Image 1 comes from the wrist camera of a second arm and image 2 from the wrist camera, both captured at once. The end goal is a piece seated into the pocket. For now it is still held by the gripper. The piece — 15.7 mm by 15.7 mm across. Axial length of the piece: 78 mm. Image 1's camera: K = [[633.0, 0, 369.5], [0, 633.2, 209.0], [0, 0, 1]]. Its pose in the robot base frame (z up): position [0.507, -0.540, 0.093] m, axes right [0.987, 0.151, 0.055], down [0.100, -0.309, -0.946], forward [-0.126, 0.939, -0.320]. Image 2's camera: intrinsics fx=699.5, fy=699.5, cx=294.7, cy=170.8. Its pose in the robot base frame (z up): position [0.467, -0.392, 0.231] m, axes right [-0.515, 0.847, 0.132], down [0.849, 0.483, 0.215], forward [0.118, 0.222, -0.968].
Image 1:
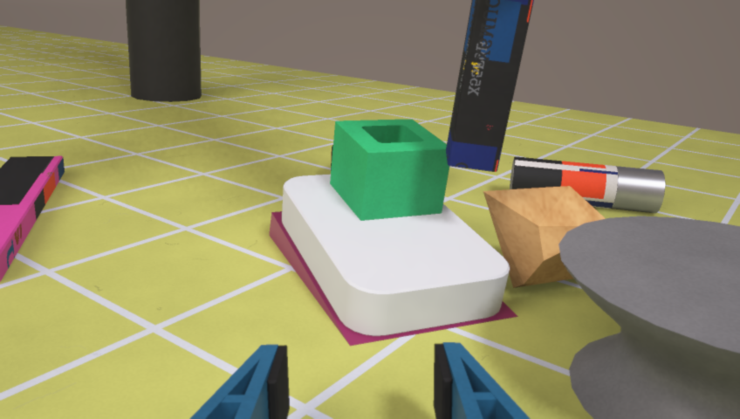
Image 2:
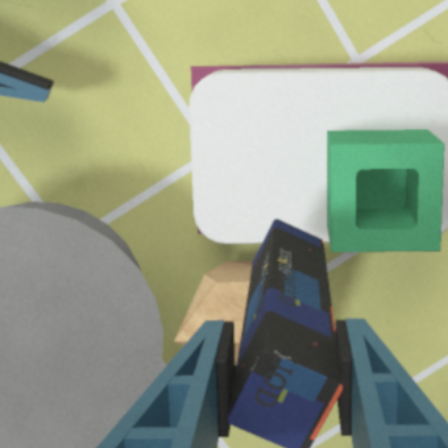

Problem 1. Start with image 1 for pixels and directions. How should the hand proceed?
Twist the piece 26° counterclockwise, as seen from its tail end. Shift the piece 27.2 mm left and 16.3 mm to the far side. Then guide it straight in.
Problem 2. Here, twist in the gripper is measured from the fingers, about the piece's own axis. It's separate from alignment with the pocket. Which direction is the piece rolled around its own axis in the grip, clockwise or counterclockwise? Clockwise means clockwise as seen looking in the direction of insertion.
Clockwise
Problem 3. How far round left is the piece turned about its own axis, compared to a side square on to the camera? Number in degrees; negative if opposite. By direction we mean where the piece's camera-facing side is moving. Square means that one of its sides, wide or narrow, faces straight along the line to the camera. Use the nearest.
-8
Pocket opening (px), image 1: (392, 133)
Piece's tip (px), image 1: (470, 160)
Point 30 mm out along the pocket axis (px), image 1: (403, 47)
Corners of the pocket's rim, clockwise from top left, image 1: (360, 126), (404, 124), (425, 141), (379, 143)
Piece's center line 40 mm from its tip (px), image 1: (495, 34)
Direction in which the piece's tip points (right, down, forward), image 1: [-0.11, 0.90, 0.42]
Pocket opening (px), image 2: (387, 199)
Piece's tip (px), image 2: (287, 252)
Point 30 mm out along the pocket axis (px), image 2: (403, 231)
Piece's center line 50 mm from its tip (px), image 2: (286, 331)
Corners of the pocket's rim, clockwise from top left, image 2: (356, 169), (419, 168), (417, 228), (355, 229)
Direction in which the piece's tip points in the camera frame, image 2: [0.00, -0.23, 0.97]
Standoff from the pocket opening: 0.2 mm
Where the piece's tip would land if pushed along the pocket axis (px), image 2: (287, 252)
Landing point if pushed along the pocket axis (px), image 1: (470, 161)
